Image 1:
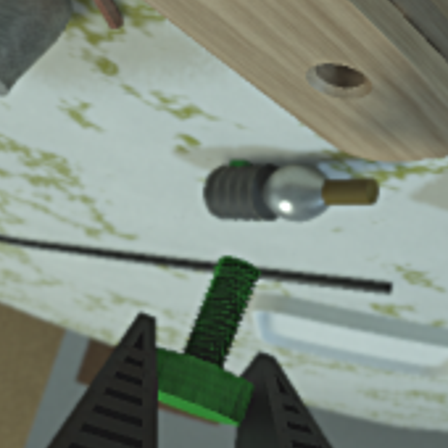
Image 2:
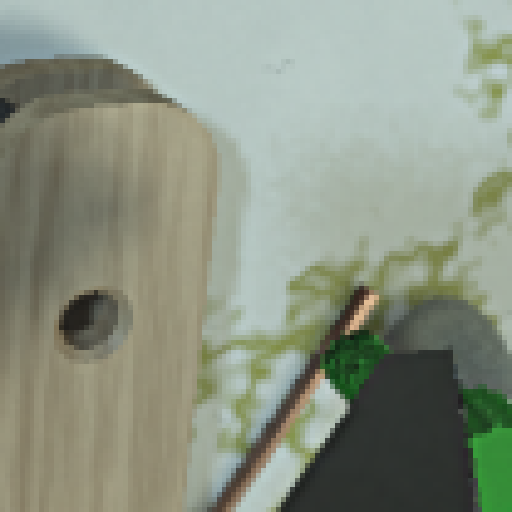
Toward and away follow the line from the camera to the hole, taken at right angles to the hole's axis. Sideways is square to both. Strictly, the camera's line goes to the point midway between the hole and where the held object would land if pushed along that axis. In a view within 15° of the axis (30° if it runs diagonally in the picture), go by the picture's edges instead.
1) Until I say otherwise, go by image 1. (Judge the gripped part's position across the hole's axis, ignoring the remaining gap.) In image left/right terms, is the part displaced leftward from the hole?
Yes
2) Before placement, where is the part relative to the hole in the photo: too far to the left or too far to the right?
It's too far to the left.
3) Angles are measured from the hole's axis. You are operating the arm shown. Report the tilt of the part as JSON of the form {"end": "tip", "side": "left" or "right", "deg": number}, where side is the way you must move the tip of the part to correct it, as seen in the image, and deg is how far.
{"end": "tip", "side": "left", "deg": 4}
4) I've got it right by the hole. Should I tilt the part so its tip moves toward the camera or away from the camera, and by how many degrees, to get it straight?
Tip toward the camera, 5°
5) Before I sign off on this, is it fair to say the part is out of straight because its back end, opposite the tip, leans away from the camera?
No
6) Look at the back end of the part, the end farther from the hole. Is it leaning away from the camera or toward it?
Toward it
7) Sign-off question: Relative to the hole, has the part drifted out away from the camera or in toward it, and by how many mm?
Out away from the camera, 19 mm
